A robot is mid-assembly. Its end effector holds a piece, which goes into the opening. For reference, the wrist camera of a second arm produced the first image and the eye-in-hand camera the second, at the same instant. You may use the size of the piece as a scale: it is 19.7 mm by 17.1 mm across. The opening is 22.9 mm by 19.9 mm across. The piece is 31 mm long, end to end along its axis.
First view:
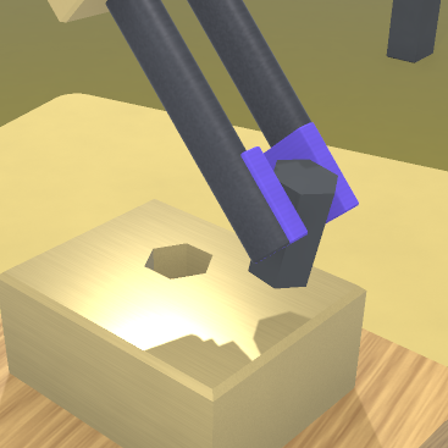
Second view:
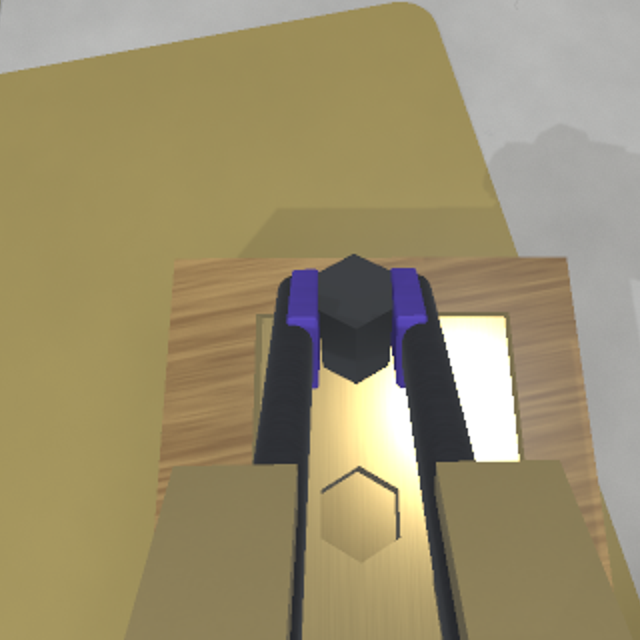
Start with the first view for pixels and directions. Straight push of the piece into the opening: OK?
No. Swing the piece's back end 10° to the left and 5° away from the viewer, pivoting on its leading end. Shift the piece 30.5 mm to the left and 24.2 mm away from the viewer. Then guide it straight in.
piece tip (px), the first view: [279, 269]
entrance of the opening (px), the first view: [178, 260]
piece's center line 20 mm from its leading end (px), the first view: [295, 211]
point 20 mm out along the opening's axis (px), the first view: [178, 204]
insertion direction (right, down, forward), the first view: [0.00, 0.84, 0.55]
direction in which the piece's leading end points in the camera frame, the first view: [-0.16, 0.77, 0.62]
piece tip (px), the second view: [355, 348]
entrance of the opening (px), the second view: [360, 513]
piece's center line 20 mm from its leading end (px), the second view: [355, 312]
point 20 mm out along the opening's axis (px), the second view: [364, 506]
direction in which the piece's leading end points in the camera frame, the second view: [0.02, 0.60, 0.80]
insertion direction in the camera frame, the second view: [-0.03, 0.45, 0.89]
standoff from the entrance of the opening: 12.4 mm
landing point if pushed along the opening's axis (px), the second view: [353, 359]
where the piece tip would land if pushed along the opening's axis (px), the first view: [277, 304]
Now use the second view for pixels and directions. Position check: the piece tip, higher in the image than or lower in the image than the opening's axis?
higher
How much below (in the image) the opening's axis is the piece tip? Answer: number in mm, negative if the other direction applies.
-38.9
